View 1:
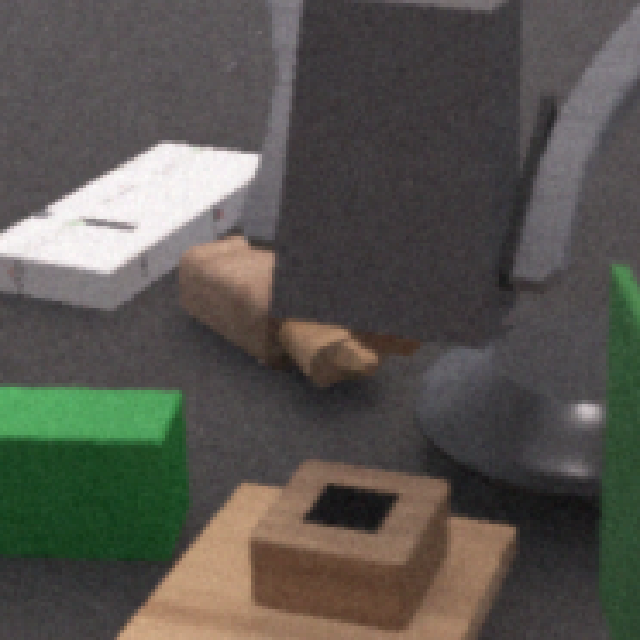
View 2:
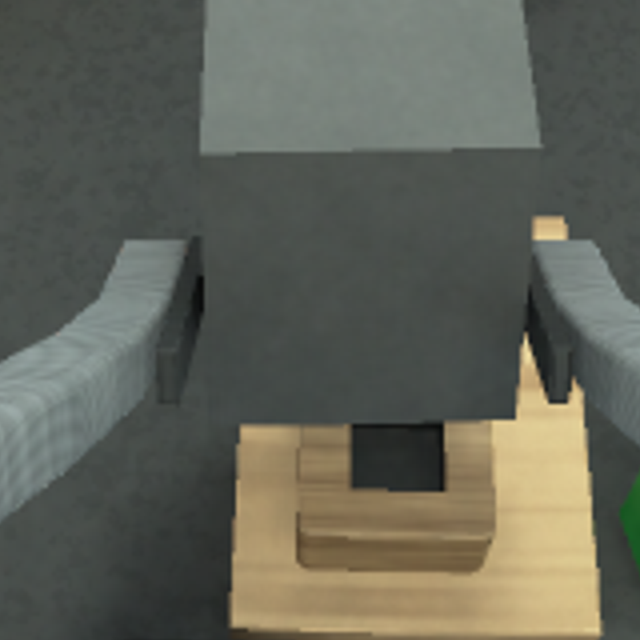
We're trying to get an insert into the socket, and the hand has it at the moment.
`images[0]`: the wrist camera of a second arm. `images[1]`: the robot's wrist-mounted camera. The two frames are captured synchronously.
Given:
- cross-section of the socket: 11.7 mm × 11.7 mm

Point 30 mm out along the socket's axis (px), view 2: [421, 320]
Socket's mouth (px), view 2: [397, 448]
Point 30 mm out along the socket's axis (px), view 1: [346, 322]
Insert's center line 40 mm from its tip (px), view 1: [409, 69]
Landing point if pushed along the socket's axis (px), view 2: [345, 461]
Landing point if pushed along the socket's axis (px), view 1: [397, 507]

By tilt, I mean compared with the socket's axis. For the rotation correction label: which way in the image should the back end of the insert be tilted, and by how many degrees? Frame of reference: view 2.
Right, 2°

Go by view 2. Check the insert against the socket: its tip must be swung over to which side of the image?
Left
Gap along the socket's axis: 0.026 m
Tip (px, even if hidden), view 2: [358, 351]
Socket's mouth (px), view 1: [351, 507]
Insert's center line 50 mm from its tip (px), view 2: [366, 58]
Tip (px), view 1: [394, 344]
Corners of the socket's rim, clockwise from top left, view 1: [327, 482], [401, 494], [376, 534], [299, 521]

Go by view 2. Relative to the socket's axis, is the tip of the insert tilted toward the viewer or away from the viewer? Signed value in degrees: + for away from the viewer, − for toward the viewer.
4

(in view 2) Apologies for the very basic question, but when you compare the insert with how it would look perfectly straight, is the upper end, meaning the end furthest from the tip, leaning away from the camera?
No

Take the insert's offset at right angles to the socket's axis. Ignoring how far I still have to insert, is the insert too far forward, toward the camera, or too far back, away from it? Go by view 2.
It's too far forward.
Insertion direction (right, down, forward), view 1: [0.02, 0.94, 0.34]

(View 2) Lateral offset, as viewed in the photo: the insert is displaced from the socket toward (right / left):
Left

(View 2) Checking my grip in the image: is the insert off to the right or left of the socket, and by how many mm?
Left, 6 mm
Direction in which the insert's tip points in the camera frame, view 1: [-0.04, 0.96, 0.29]
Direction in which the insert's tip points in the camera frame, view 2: [0.00, 0.61, 0.79]

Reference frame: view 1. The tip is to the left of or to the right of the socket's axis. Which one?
Right

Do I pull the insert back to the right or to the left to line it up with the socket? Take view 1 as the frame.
left

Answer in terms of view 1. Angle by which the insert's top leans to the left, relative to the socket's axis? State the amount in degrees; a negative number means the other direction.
-4
